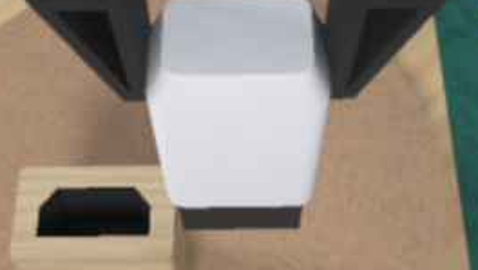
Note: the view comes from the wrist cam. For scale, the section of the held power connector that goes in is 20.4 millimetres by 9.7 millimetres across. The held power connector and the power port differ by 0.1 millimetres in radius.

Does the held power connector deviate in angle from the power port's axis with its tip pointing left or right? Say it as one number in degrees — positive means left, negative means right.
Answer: -0.5
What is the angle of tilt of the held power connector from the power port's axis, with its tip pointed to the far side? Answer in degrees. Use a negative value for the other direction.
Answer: 0.4
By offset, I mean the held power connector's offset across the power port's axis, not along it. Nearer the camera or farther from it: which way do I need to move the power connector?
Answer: Farther from it.
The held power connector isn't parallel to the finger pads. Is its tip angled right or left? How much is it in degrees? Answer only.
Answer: 0.4° right
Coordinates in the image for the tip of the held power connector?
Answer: [241, 204]
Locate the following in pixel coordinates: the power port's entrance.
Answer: [94, 211]
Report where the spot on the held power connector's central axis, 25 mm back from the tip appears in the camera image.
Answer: [239, 139]
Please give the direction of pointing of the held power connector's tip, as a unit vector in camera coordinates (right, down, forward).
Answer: [0.01, 0.45, 0.89]
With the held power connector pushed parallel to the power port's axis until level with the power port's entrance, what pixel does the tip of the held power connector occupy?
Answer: [241, 214]
